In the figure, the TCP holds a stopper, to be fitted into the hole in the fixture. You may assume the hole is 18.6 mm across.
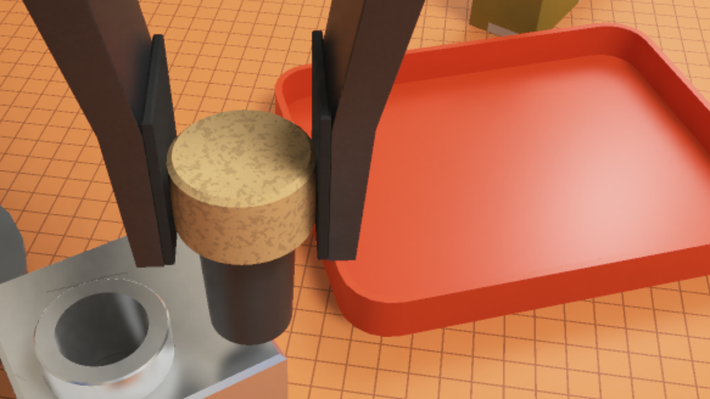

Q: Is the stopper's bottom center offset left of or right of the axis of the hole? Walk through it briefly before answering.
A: Bottom at (251, 312), hole at (101, 328)
Gap along the axis ≈ 1.8 mm
Pushed straight in, it lands at (251, 318)
Its miss has a component of 149.5 px right
Scale that way ≈ 5.06 px/mm
Offset = 149.5 / 5.06 = 29.5 mm
Answer: right
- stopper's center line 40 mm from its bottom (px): (242, 159)
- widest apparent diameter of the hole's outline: 96 px
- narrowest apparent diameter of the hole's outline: 72 px
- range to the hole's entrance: 18.5 cm
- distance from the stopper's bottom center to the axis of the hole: 29.8 mm
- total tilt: 1°
